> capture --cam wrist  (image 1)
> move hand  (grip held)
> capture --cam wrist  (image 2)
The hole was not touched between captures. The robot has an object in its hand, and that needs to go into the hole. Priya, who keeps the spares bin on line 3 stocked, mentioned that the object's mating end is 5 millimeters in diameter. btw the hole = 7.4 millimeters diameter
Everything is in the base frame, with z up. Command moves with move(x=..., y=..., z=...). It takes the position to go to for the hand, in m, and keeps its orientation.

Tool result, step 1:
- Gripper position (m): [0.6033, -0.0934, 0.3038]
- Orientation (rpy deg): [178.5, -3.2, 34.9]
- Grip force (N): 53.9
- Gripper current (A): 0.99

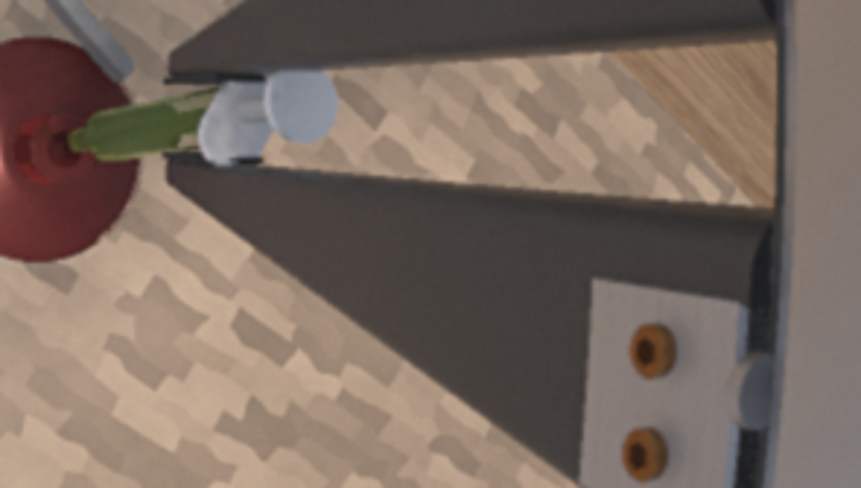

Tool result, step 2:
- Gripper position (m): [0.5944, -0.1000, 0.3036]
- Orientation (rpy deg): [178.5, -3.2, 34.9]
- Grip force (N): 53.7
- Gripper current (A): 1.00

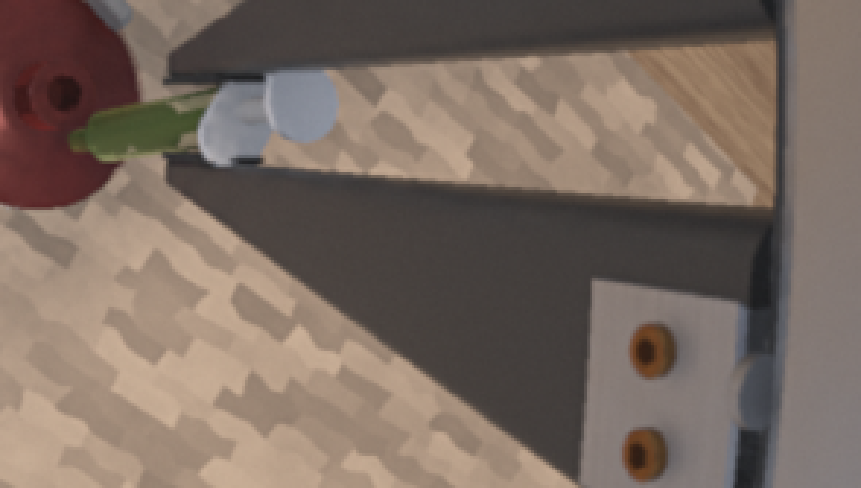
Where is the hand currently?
[0.5944, -0.1000, 0.3036]
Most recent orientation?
[178.5, -3.2, 34.9]
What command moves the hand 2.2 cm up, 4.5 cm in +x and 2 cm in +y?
move(x=0.6394, y=-0.0800, z=0.3256)
